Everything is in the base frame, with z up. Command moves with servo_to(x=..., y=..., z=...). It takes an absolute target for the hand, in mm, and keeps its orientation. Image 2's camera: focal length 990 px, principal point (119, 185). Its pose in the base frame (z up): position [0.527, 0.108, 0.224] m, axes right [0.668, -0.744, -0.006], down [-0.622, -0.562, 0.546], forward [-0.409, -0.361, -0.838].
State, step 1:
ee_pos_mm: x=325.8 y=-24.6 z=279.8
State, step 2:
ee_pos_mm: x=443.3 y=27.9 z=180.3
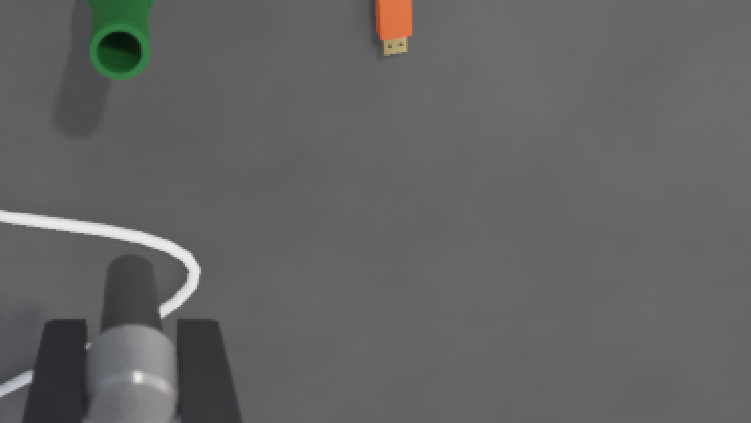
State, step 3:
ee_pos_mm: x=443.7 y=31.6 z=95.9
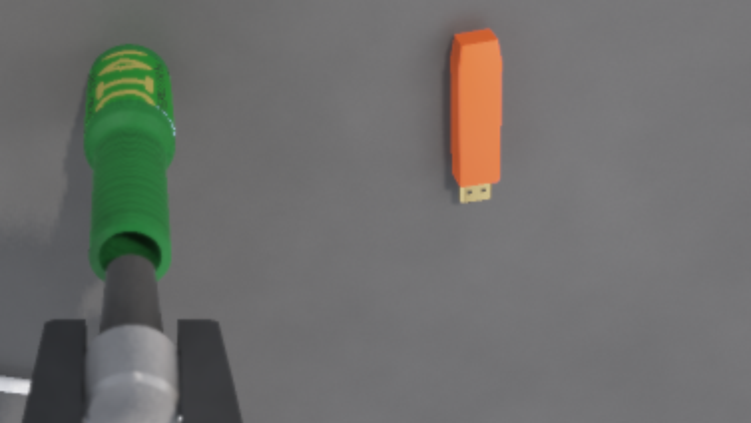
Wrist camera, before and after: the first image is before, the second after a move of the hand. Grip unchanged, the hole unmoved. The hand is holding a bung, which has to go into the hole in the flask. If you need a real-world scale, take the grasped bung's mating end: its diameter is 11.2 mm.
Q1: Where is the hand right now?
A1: x=443.7 y=31.6 z=95.9
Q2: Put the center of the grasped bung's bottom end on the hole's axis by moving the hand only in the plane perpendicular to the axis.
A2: servo_to(x=443.7, y=31.7, z=95.9)
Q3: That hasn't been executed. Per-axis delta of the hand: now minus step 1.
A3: x=117.9 y=56.2 z=-183.9
